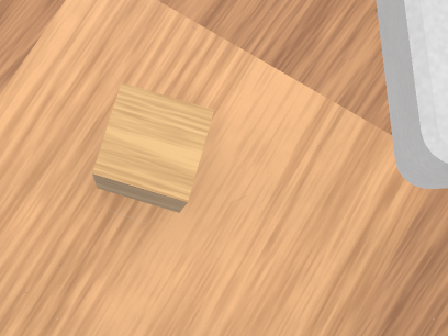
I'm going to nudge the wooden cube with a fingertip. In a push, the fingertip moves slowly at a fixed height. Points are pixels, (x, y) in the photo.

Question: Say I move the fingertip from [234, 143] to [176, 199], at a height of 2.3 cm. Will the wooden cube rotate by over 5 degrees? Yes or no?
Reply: Yes
